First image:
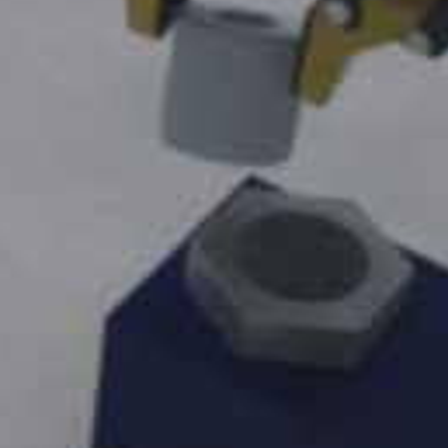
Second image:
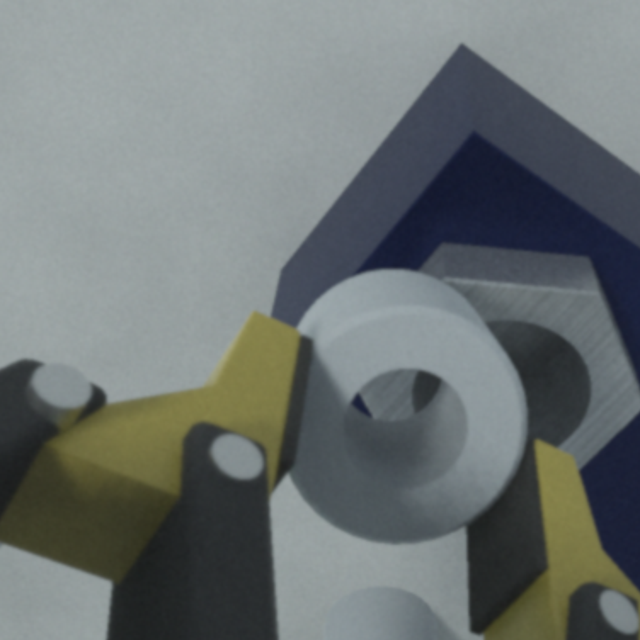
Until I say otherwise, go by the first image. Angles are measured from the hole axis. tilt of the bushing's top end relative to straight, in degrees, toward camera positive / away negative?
-21°
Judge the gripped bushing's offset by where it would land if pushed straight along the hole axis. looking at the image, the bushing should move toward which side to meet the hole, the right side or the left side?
the right side
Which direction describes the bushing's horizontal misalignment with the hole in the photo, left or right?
Left
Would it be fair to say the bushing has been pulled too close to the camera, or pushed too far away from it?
pushed
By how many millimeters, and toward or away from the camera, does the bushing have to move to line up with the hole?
11 mm toward the camera.
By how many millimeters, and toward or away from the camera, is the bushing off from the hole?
11 mm away from the camera.
